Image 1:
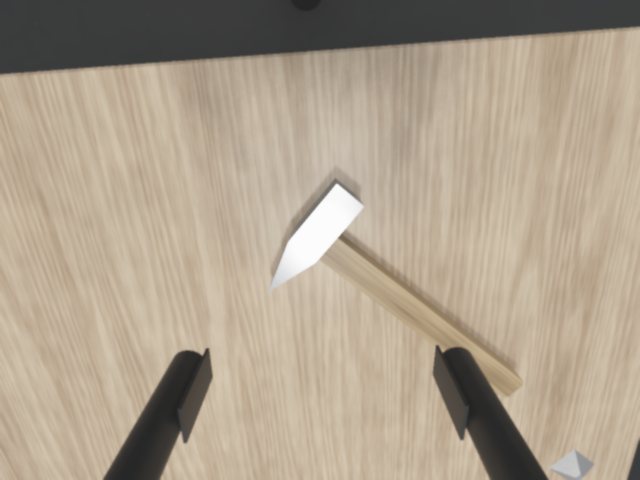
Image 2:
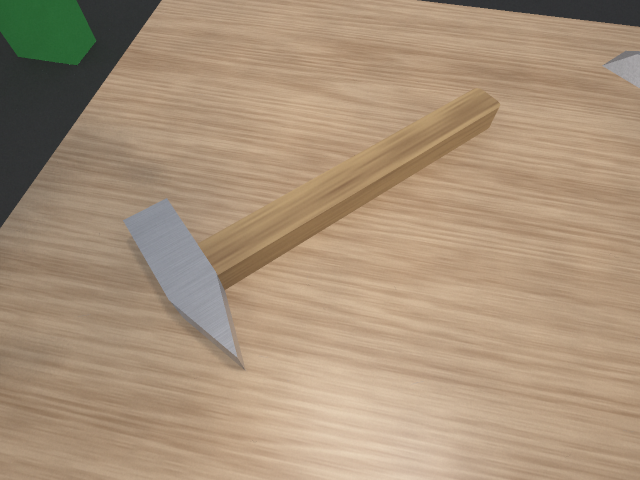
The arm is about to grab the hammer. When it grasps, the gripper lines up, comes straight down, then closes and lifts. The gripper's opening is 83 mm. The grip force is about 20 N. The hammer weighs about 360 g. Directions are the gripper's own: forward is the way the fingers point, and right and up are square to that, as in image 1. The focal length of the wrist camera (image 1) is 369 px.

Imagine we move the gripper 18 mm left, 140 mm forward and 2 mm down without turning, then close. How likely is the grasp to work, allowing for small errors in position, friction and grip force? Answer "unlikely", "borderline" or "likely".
borderline
